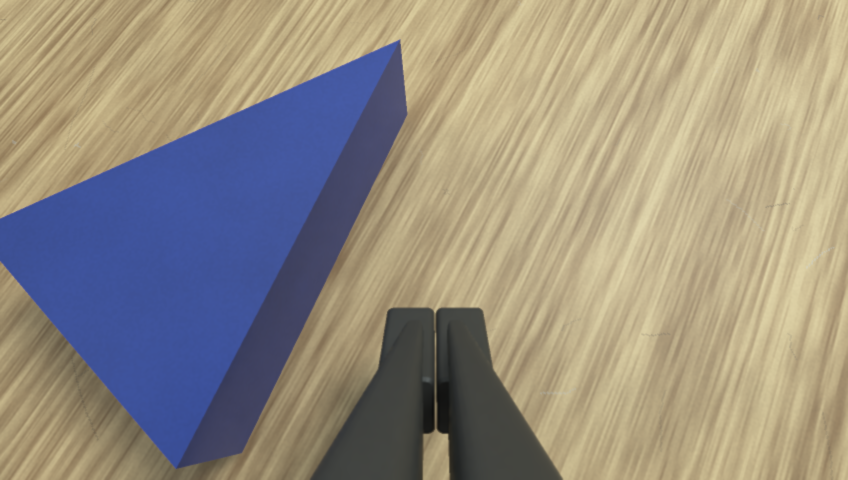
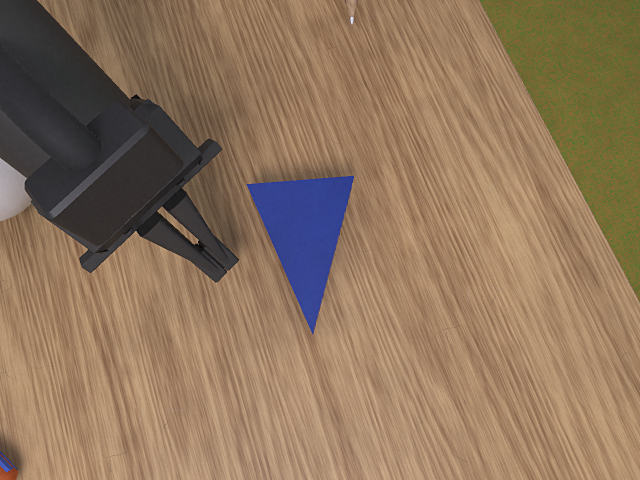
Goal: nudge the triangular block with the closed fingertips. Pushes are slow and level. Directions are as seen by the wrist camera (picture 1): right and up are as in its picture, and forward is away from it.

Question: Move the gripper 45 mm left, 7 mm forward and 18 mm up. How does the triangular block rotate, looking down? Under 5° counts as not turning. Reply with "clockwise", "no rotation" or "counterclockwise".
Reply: no rotation

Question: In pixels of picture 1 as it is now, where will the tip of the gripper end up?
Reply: [227, 244]

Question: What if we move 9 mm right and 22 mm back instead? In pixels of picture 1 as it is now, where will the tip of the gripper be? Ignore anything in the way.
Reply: [497, 359]

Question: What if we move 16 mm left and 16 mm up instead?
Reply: [354, 250]

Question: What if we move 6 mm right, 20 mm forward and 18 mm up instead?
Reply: [457, 244]

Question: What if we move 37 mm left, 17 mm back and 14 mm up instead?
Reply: [221, 266]
